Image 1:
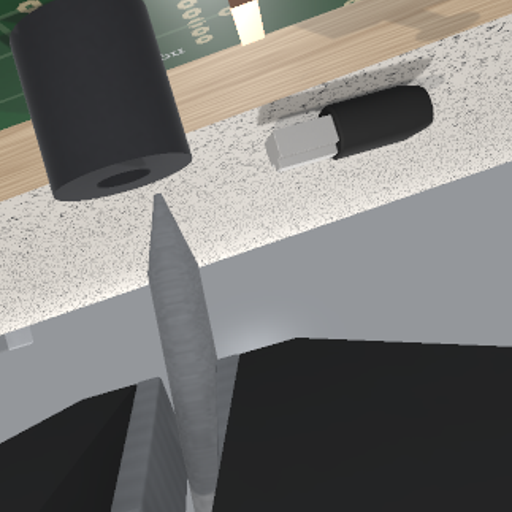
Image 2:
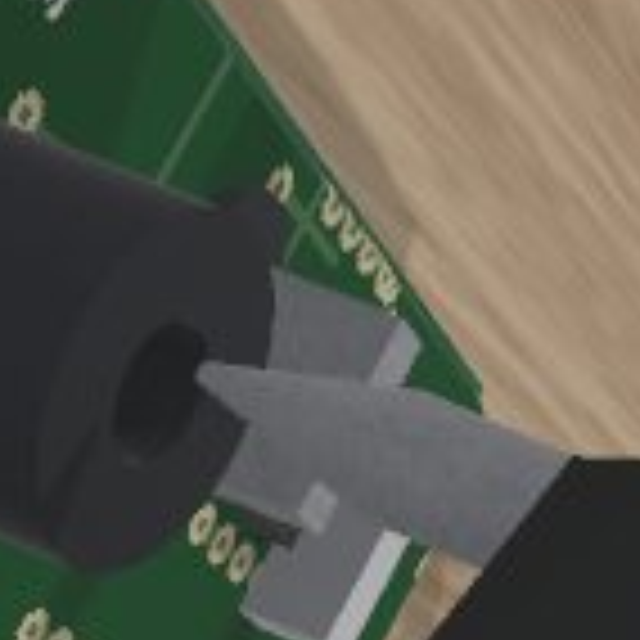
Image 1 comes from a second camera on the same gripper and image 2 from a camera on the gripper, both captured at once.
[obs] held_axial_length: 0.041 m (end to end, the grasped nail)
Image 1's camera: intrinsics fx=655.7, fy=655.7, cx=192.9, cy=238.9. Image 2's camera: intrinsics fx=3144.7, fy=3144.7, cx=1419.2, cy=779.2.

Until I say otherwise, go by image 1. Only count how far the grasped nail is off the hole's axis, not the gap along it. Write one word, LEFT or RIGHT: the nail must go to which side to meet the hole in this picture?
LEFT

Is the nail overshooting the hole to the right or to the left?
right

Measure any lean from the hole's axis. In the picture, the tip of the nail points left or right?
right

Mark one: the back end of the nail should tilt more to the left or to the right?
right

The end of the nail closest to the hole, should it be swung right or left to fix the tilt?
It should be swung left.
